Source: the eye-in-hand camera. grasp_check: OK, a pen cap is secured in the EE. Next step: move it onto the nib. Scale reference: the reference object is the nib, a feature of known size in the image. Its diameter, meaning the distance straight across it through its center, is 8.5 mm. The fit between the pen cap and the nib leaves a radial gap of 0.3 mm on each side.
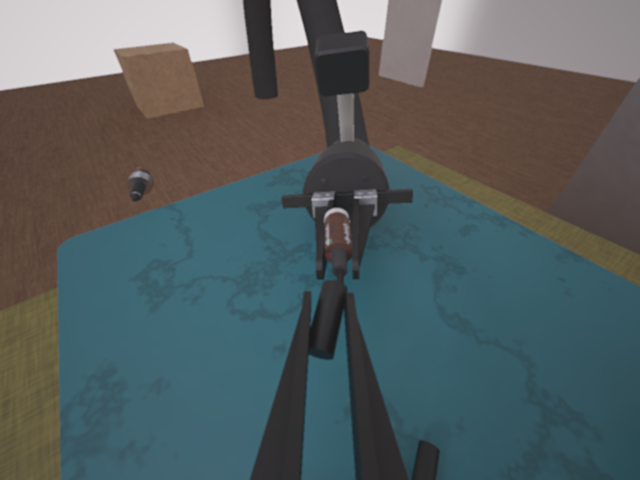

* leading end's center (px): (335, 286)
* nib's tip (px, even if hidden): (340, 285)
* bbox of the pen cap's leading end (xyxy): [322, 279, 347, 293]
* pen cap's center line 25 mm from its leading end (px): (321, 341)
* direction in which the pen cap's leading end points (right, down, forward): [0.25, -0.75, 0.62]
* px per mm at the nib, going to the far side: 1.6
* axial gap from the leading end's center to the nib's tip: 2.8 mm
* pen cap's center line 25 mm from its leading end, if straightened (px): (336, 332)
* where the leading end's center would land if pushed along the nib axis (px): (334, 282)
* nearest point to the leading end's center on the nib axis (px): (341, 289)
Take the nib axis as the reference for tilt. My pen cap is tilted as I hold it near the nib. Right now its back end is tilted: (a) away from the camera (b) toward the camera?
a
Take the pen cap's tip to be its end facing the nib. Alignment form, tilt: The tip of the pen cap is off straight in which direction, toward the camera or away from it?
The tip is off straight by 18° toward the camera.
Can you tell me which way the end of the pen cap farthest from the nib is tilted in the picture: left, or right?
Left
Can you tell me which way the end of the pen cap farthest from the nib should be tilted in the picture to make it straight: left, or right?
Right
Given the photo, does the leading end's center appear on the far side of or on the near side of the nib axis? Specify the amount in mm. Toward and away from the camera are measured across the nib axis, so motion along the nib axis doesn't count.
near side, 2.1 mm
